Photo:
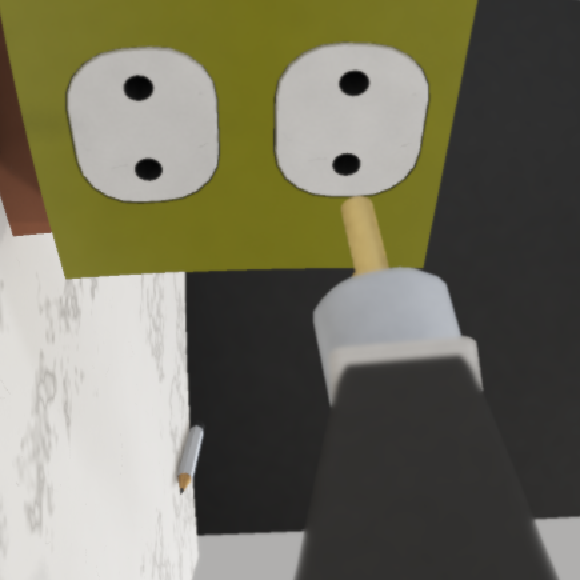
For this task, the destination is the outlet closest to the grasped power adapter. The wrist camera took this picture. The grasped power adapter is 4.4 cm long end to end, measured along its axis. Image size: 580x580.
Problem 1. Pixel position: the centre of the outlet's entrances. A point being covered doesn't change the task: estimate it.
x=350, y=125

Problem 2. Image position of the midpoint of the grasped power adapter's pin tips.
x=360, y=240

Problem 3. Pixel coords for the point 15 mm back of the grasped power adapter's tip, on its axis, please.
x=381, y=325

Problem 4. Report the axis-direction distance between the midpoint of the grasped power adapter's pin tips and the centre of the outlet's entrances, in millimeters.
38.6 mm

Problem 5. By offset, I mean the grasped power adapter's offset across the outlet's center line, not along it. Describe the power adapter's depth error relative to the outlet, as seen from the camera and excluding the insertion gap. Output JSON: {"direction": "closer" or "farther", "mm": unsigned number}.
{"direction": "closer", "mm": 3.4}

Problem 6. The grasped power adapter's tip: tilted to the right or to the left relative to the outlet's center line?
Left

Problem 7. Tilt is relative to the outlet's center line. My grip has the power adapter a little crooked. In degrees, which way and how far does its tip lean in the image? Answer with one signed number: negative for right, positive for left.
5°

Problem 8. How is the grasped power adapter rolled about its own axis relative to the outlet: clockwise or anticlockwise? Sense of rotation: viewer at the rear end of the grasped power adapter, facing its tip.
Anticlockwise

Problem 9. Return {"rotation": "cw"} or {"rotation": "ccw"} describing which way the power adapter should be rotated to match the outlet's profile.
{"rotation": "cw"}

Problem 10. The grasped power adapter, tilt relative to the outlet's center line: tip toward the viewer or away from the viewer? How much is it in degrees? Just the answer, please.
Toward, 15°

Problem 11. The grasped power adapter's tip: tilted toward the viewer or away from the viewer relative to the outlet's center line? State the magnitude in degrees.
Toward, 15°

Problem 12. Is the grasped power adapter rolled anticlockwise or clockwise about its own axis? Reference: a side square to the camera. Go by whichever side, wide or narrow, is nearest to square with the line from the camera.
Clockwise
